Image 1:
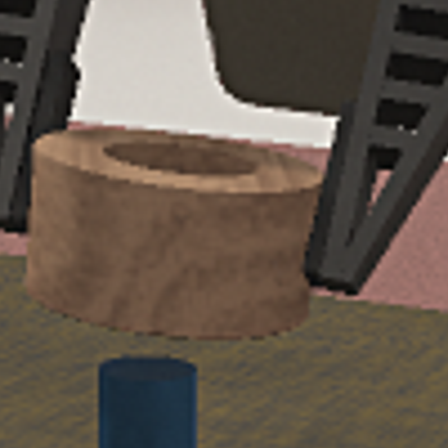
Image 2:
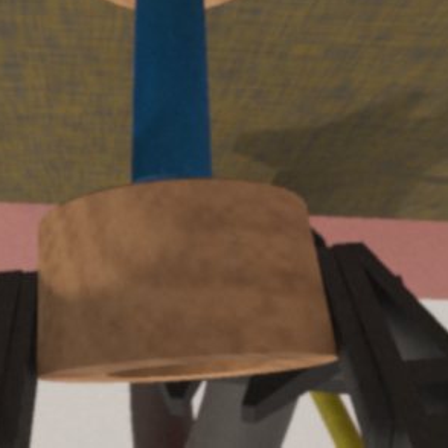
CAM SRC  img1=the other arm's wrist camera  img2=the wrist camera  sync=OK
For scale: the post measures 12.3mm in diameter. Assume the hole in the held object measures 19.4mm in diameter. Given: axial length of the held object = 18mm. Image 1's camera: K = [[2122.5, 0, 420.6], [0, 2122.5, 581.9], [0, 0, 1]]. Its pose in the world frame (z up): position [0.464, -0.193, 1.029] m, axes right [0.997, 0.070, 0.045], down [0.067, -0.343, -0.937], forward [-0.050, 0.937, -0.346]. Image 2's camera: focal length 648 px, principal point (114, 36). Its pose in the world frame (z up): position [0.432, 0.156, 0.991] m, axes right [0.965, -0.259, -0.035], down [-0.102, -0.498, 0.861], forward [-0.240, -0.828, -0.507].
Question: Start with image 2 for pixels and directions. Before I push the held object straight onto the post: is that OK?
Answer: No. Swing the held object's rear end 5° left, pivoting on its leading end. Move the held object 7 mm to the far side. Then slide it straight on.
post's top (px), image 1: (147, 368)
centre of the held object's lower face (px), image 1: (167, 300)
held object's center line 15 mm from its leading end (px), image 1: (178, 183)
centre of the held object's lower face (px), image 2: (170, 221)
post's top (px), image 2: (171, 186)
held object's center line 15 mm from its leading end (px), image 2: (182, 343)
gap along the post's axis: 7 mm
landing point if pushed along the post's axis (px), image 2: (170, 171)
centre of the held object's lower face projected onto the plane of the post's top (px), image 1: (167, 354)
